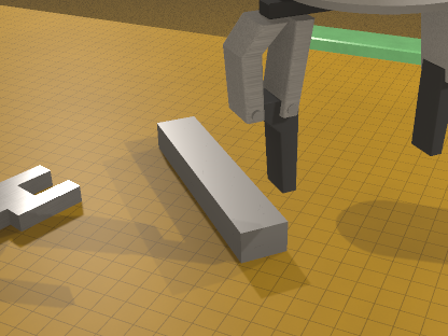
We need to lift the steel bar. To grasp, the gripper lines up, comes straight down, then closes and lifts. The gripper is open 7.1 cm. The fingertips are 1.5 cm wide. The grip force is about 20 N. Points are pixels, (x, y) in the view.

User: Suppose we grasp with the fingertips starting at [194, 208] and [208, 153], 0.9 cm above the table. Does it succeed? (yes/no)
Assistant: no
